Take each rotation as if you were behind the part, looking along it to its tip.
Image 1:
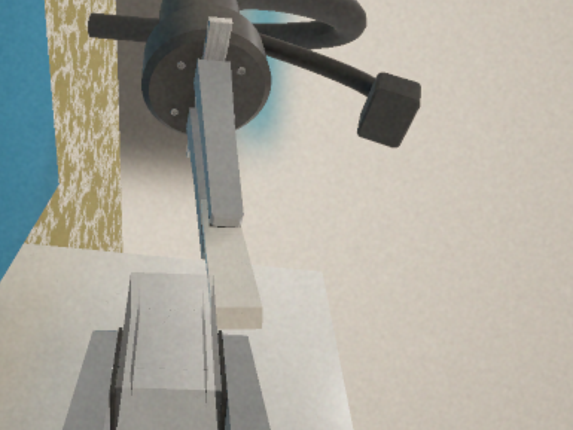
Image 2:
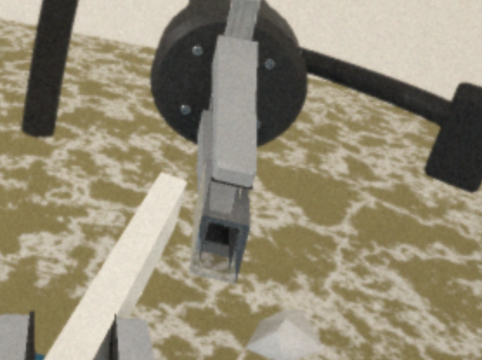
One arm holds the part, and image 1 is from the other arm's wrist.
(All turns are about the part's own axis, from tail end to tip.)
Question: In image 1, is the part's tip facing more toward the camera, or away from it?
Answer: Toward

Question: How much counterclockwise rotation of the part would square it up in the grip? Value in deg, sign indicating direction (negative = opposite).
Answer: 9
